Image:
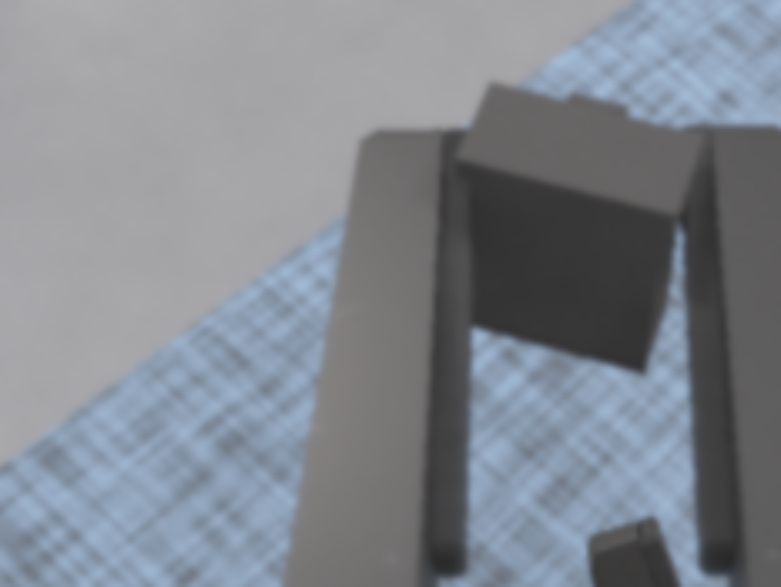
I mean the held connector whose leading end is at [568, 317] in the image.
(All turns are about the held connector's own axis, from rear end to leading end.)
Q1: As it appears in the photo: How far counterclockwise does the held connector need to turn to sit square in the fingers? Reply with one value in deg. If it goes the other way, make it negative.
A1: +17

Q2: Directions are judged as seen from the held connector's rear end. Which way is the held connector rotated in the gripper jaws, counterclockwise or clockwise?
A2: clockwise

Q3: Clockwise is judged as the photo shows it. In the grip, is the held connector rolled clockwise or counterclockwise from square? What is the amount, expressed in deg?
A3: clockwise, 17°
